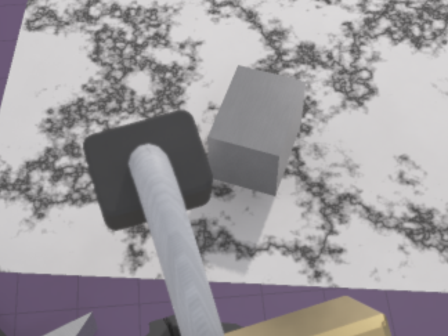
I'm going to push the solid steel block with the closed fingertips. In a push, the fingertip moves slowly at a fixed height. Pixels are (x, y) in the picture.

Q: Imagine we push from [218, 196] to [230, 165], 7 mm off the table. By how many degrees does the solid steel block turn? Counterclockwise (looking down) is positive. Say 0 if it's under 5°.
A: -11
